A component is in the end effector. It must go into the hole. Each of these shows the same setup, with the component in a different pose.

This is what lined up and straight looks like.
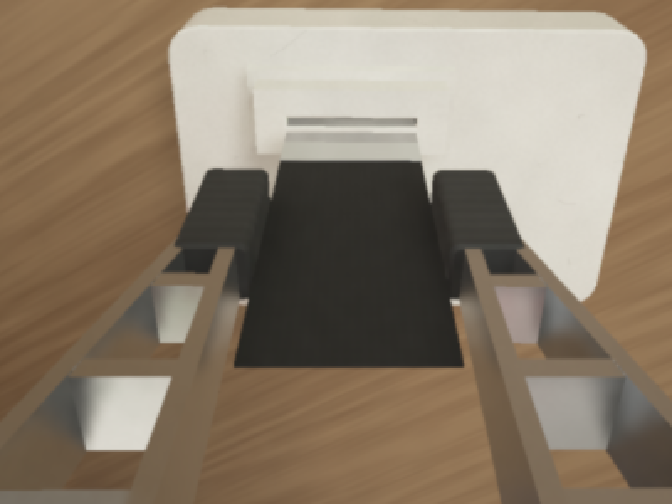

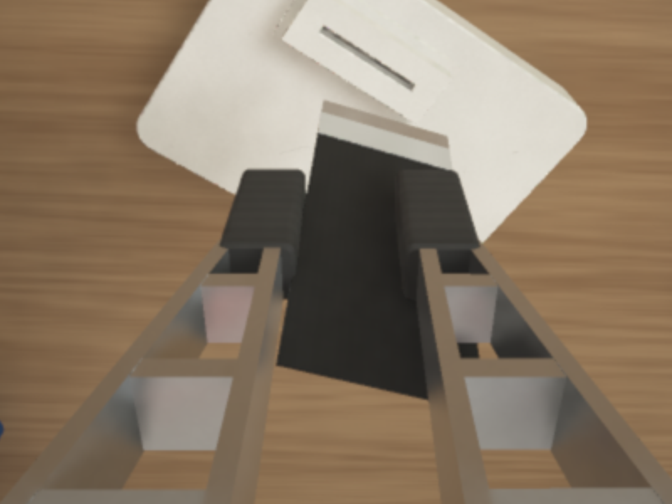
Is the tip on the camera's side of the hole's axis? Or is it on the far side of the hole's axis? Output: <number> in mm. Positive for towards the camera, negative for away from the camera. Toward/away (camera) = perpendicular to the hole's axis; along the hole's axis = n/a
-2.1

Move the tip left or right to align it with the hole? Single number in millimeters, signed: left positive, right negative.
2.4

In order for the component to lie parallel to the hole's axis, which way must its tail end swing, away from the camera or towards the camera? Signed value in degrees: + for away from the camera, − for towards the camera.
-8

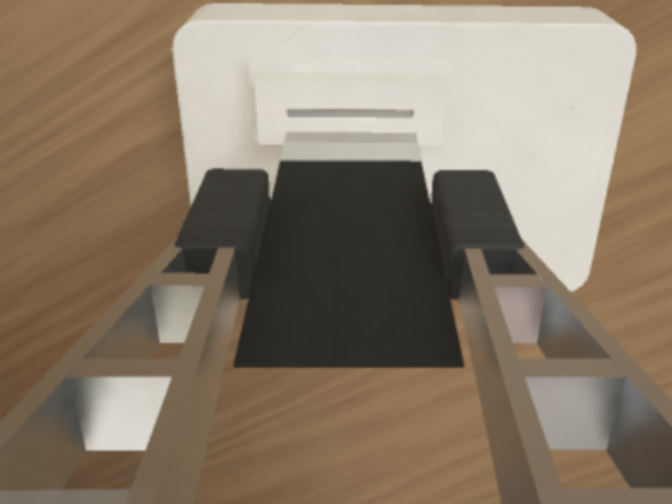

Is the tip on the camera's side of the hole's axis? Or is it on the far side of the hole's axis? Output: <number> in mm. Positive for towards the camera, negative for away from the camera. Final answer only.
0.0

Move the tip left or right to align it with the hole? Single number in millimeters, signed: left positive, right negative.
0.3

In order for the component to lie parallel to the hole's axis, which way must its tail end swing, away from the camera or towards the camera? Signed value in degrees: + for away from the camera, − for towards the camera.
0

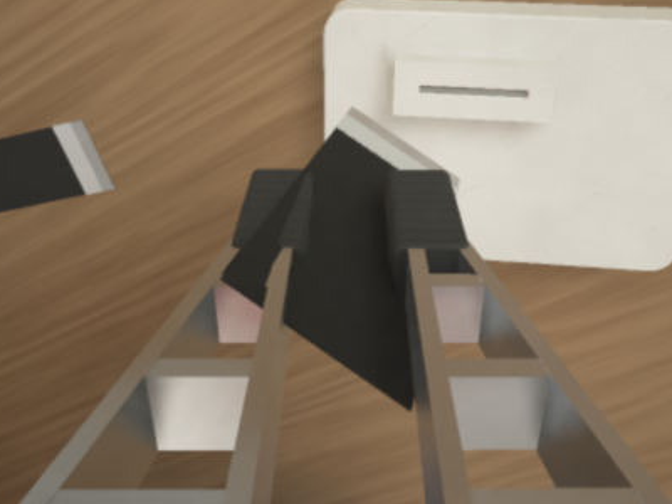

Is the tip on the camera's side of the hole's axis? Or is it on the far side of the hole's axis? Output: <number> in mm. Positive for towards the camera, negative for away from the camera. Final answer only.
3.9

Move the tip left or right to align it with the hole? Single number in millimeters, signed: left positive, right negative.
-15.3

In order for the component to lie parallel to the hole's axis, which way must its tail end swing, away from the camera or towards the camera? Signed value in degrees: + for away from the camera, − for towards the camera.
4

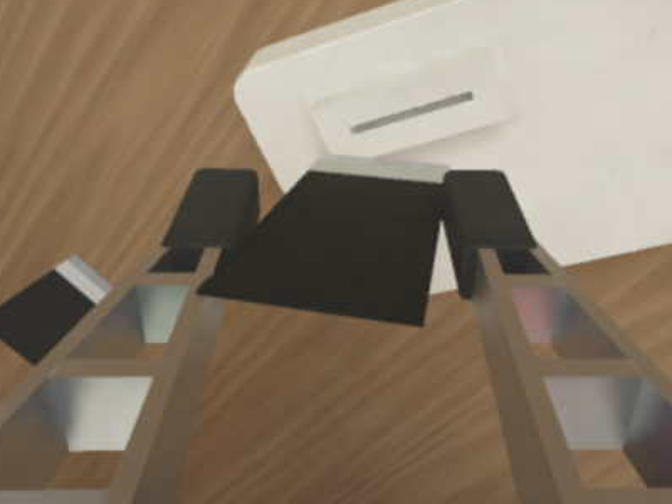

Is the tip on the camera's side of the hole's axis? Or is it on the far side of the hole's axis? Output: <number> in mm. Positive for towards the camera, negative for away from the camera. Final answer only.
-5.6

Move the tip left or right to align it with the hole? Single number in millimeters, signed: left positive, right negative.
-4.1

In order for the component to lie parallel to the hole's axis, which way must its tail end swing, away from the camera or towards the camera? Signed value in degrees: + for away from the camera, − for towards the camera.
16

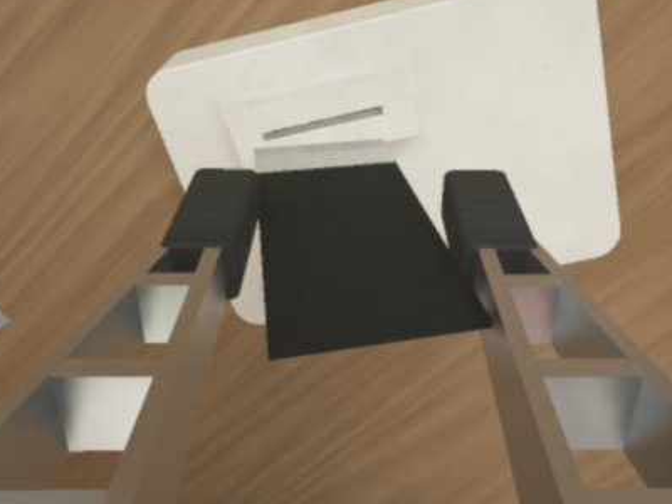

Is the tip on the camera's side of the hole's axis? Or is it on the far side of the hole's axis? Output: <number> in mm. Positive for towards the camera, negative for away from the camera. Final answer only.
0.3

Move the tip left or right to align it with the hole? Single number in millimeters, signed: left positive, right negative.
0.1

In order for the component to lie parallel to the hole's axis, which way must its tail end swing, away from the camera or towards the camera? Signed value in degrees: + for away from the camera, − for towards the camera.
5

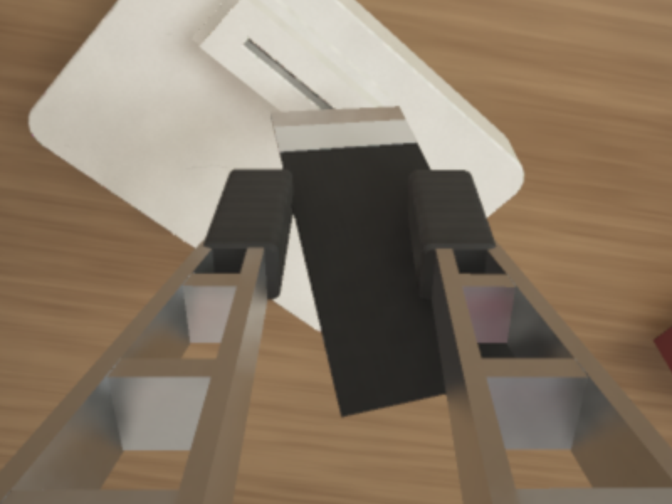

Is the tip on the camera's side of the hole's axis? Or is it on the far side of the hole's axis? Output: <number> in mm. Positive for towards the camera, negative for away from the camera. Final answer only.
1.5

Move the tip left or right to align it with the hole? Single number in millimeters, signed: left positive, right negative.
8.9

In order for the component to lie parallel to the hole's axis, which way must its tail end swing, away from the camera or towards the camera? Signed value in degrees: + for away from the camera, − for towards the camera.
-12
